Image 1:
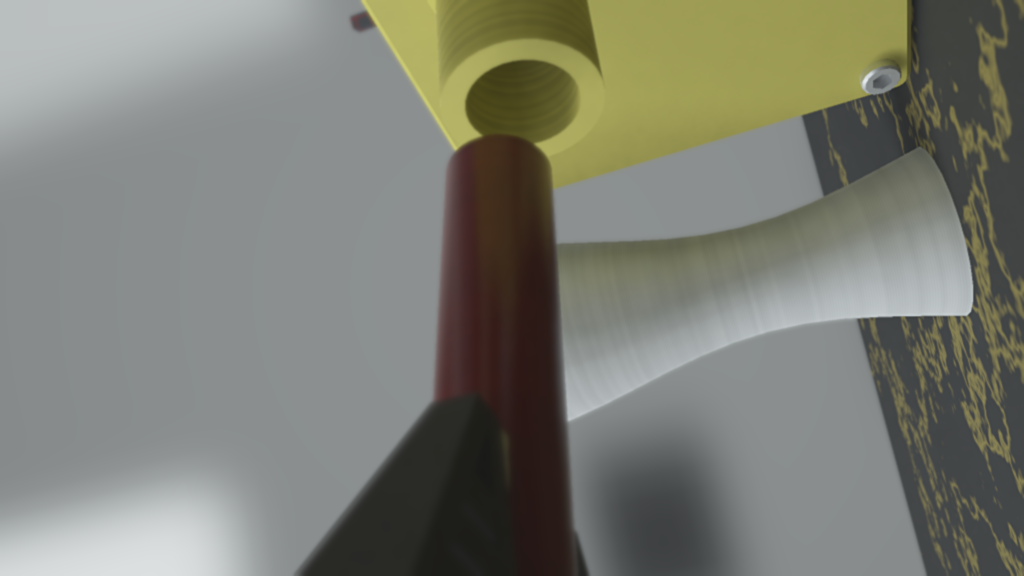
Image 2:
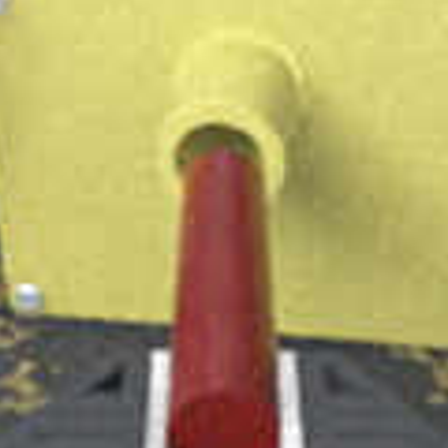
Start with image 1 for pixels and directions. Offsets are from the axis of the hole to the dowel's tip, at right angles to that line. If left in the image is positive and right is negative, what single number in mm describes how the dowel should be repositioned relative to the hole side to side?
-4 mm
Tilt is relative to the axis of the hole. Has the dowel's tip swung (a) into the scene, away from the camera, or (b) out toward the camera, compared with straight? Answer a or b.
a
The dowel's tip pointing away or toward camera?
away
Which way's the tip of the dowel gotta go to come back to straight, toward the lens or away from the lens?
Toward
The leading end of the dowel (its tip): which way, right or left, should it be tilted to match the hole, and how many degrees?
Left, 3°
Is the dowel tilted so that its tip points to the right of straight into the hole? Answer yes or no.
yes
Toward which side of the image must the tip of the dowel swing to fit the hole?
Left
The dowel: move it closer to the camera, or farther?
Farther
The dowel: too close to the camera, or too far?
Too close
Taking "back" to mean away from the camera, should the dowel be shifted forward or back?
back
